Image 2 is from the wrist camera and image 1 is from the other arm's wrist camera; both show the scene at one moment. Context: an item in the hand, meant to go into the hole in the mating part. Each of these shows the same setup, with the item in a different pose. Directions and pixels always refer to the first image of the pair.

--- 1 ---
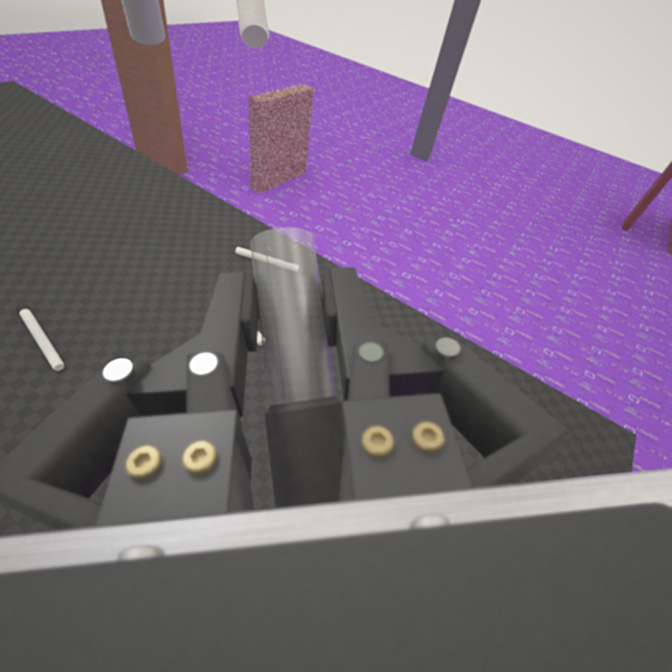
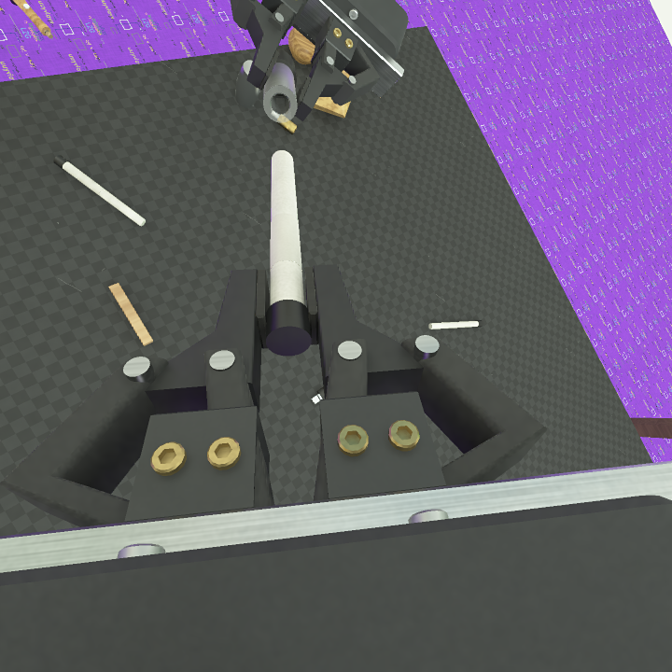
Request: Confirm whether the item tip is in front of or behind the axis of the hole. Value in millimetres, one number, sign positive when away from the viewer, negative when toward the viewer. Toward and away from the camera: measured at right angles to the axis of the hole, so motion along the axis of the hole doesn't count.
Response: 0.0

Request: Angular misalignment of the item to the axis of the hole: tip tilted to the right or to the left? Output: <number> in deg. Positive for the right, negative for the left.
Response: 0

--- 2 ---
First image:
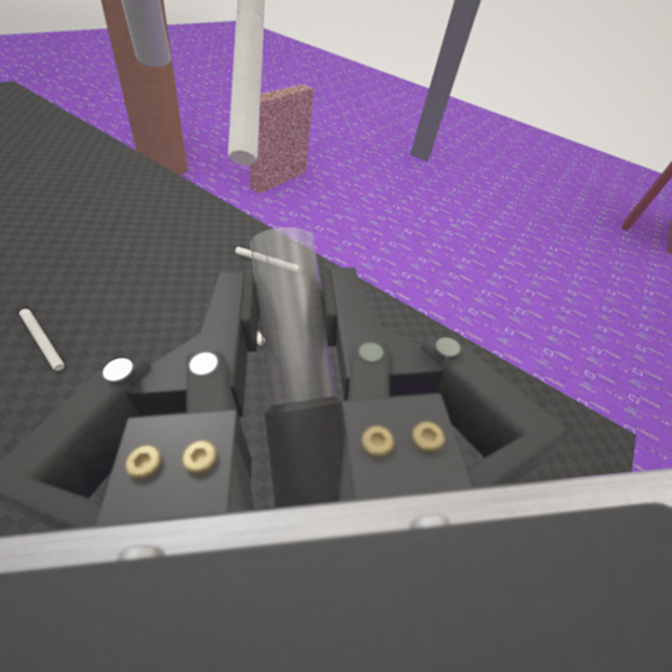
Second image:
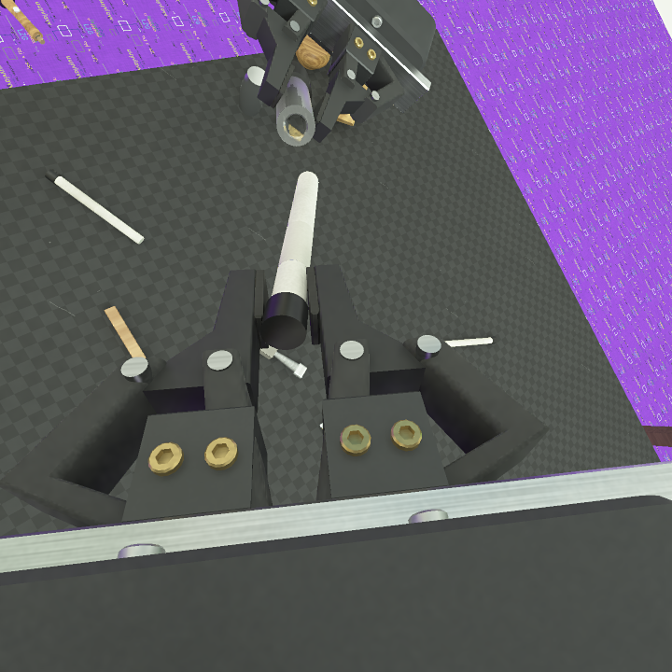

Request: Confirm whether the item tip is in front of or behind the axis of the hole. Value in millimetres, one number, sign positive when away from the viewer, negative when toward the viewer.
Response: 7.0

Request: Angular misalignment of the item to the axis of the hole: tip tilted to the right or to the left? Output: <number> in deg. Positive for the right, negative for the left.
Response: -9

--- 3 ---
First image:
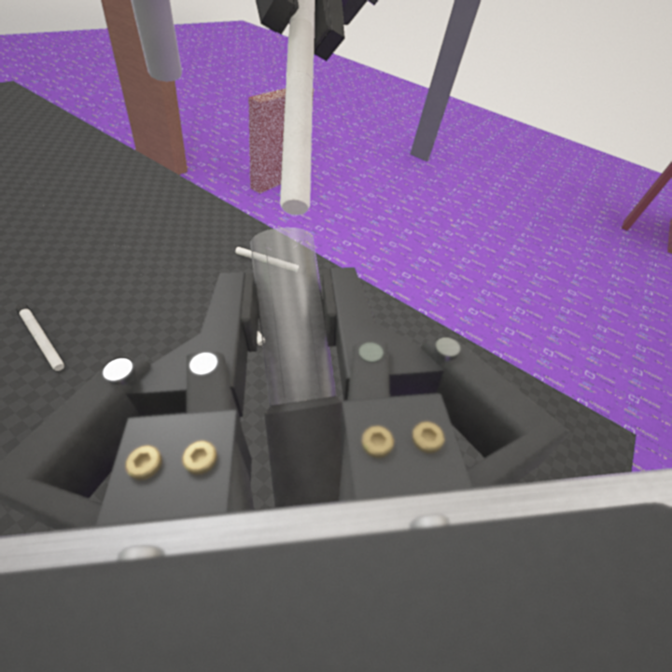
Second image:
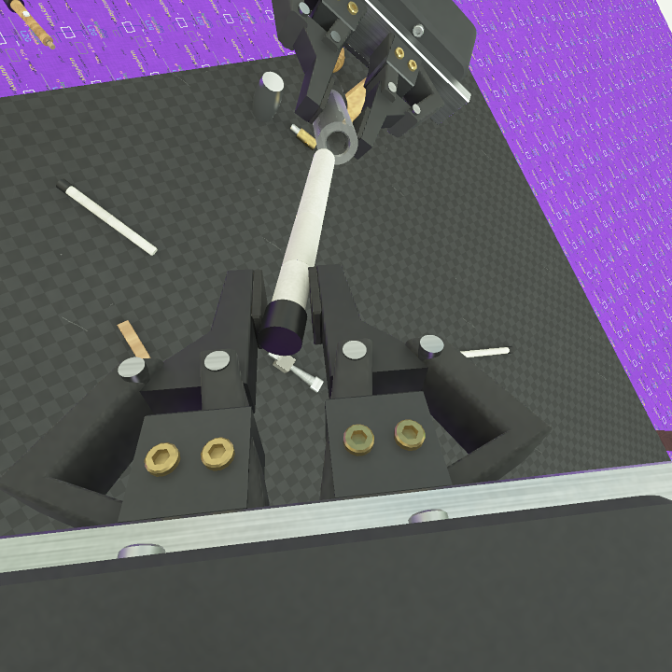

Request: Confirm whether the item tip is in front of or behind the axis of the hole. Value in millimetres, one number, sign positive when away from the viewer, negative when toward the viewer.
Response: 4.3

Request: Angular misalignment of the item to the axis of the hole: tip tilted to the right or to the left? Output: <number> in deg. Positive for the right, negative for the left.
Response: -9

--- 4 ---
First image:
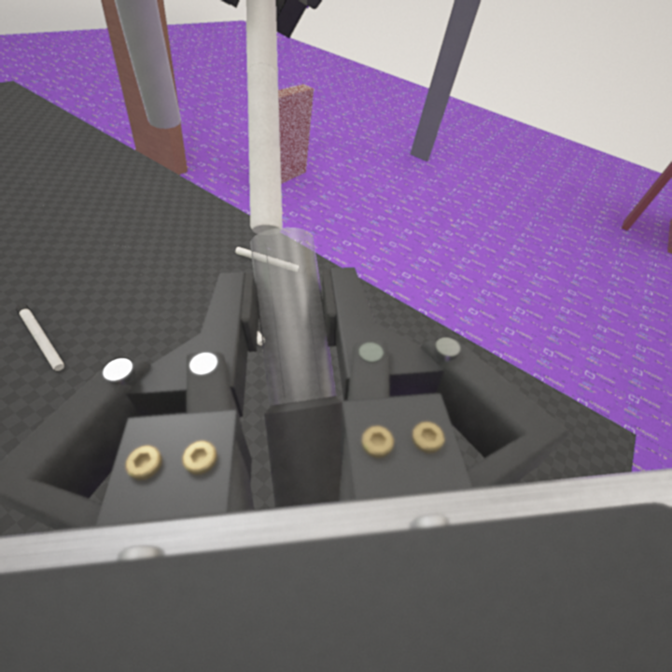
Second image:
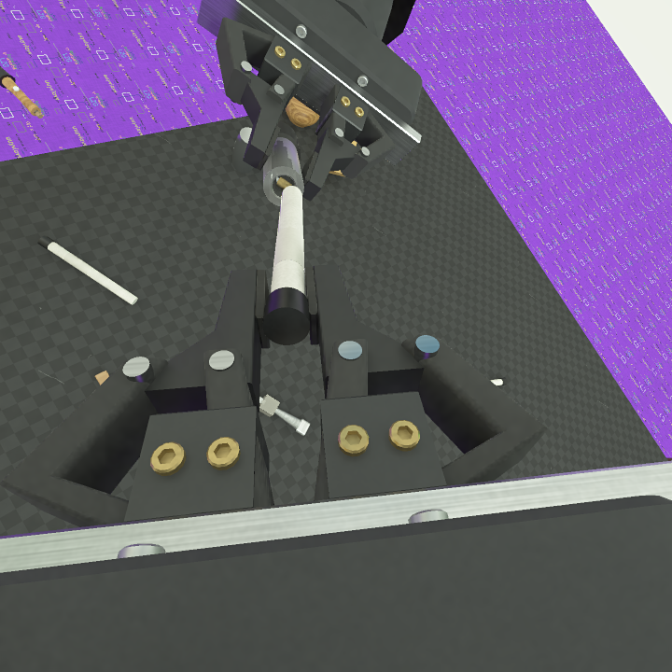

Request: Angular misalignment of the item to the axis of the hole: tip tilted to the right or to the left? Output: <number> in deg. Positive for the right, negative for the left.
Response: -5
